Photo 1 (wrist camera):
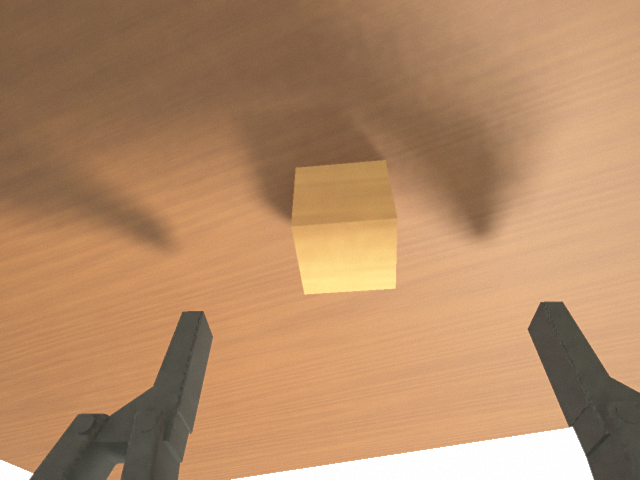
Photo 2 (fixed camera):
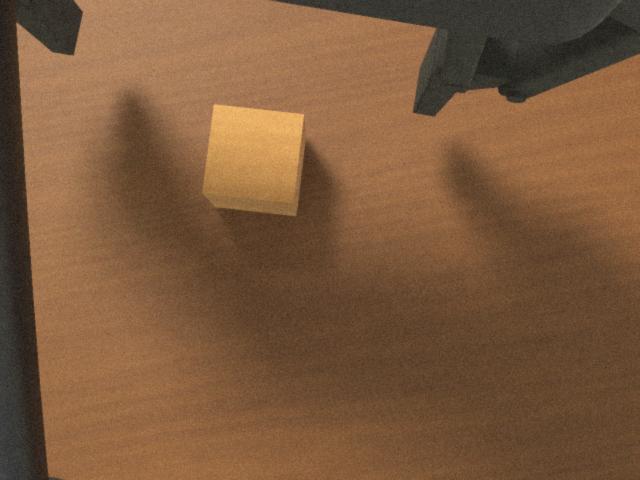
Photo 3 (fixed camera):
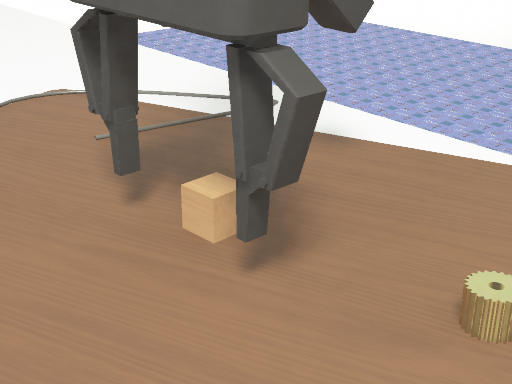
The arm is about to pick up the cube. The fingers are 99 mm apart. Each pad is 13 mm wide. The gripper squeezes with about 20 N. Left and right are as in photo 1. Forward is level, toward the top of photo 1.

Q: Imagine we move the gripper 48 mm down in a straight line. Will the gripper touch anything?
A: Yes
